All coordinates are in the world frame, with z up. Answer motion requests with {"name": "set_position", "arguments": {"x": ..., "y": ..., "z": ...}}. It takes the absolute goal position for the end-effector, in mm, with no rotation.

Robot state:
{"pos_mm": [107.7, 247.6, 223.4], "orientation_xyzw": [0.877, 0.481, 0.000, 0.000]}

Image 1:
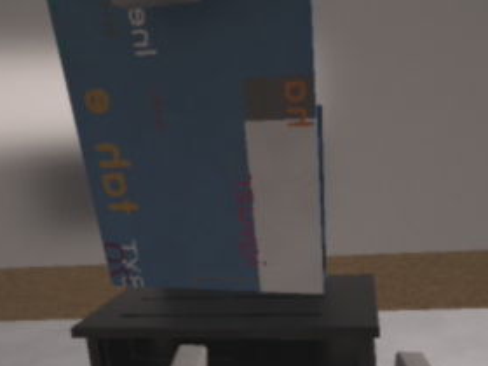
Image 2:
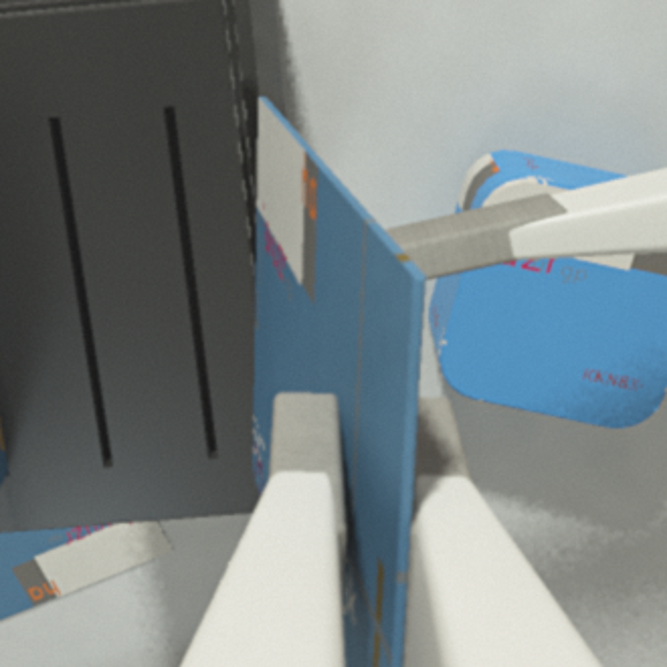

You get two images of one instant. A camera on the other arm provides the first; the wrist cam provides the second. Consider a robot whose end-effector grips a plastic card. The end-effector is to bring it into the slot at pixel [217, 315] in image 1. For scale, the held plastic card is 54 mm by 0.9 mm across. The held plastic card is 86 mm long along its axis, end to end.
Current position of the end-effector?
[107.7, 247.6, 223.4]
